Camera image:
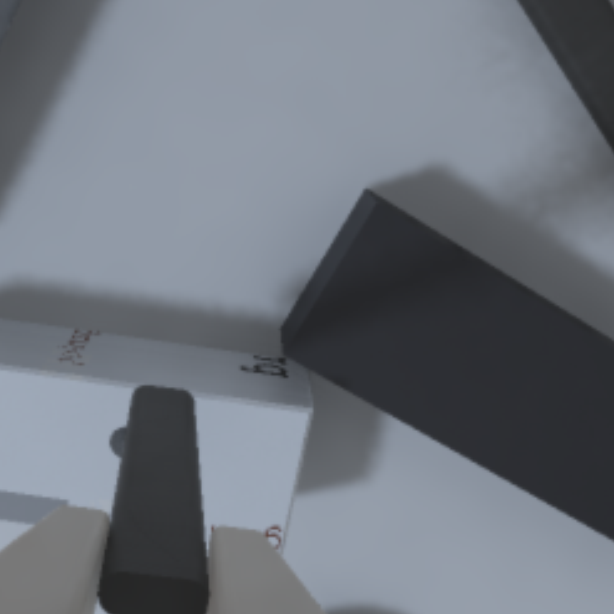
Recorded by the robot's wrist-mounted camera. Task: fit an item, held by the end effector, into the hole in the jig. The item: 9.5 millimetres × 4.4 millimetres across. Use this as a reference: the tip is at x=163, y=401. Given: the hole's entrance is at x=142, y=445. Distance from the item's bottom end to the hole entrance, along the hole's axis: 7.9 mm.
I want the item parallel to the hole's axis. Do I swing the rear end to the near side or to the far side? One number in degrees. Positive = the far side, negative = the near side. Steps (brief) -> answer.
If it were straight, the item would be seen about 21° from end-on
It's seen about 14° from end-on
Its rear end leans 21 - 14 = 7° to the near side, so its tip points to the far side
=> 7

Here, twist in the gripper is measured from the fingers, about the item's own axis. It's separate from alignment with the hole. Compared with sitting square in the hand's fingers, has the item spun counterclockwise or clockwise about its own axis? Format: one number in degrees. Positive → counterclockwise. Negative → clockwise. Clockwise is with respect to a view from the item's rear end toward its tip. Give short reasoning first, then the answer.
Across its tip, its midline runs from x=131, y=397 to x=194, y=405
Square in the fingers, that would run from x=131, y=397 to x=194, y=405
So it's rolled about 0°
=> 0

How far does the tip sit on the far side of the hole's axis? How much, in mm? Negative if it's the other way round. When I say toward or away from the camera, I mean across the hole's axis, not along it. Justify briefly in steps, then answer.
Tip at x=163, y=401, hole at x=142, y=445
Gap along the axis ≈ 7.9 mm
Pushed straight in, it lands at x=167, y=383
Its miss has a component of 65.6 px to the near side
Scale that way ≈ 5.93 px/mm
Offset = 65.6 / 5.93 = 11.1 mm
=> -11.1

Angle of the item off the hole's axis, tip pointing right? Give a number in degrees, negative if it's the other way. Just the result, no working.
-2

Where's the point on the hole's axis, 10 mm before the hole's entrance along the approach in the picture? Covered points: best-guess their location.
x=136, y=470

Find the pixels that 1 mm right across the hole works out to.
6.2

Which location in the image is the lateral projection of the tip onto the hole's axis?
x=137, y=465

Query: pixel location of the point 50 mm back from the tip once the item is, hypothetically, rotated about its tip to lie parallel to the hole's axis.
x=124, y=572
